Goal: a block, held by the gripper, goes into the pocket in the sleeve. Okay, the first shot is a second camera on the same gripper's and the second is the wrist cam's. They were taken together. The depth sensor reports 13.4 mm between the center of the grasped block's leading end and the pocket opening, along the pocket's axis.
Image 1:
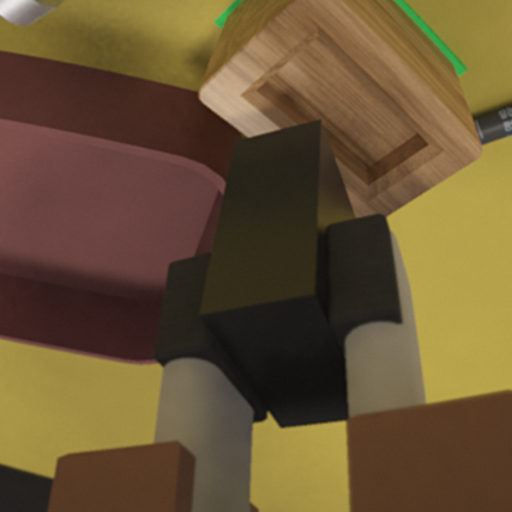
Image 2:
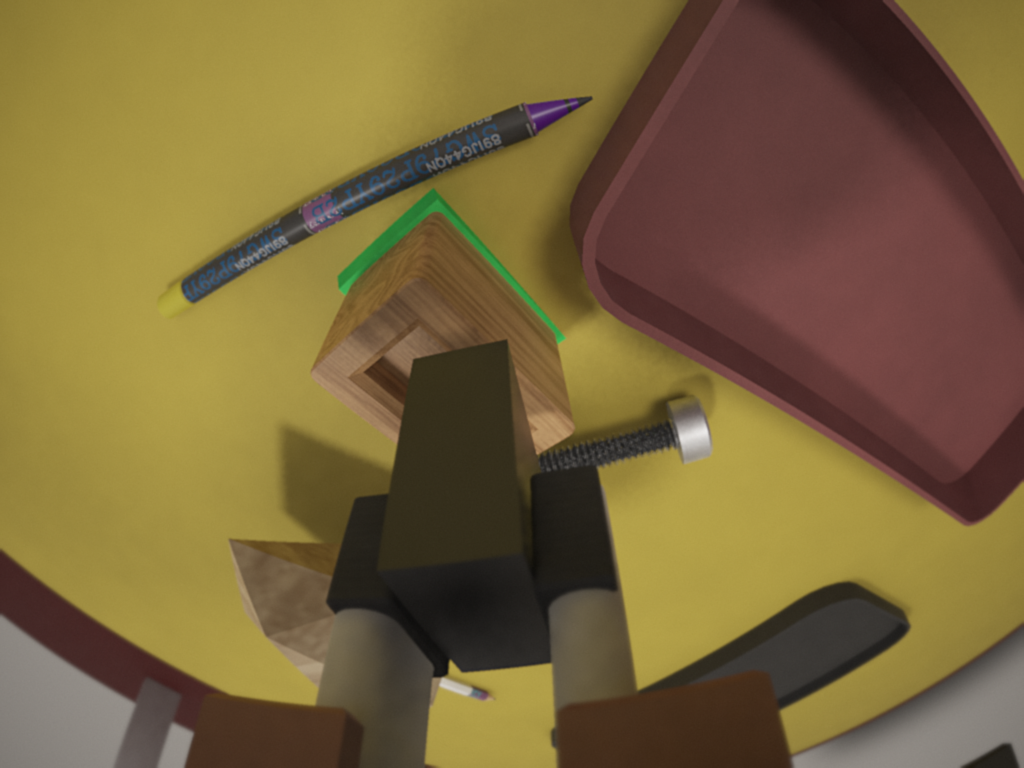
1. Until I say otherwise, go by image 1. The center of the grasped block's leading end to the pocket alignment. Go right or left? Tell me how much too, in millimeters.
right, 7.1 mm
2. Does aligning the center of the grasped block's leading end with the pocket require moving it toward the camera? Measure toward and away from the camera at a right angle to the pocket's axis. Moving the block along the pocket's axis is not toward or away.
yes
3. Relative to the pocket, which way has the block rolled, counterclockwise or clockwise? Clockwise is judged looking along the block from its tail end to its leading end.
clockwise
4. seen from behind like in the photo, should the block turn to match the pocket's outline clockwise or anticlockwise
anticlockwise
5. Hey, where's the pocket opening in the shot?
(345, 122)
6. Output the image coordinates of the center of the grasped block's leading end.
(305, 197)
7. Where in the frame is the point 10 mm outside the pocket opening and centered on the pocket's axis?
(346, 151)
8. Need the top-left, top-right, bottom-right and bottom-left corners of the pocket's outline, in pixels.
(254, 95), (317, 41), (430, 150), (368, 191)
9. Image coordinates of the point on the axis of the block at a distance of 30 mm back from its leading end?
(297, 328)
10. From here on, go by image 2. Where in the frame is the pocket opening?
(445, 404)
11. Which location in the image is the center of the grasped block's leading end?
(483, 421)
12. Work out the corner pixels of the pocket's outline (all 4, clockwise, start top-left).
(361, 378), (417, 331), (525, 428), (468, 463)
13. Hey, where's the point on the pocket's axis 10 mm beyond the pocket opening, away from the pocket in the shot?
(442, 439)
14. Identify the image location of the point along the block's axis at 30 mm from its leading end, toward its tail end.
(484, 573)
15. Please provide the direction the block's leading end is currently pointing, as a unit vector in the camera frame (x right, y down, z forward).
[-0.05, -0.60, 0.80]
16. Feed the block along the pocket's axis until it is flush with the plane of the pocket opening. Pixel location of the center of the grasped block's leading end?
(483, 374)
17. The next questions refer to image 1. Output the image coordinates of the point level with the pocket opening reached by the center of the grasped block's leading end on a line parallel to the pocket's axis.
(308, 154)
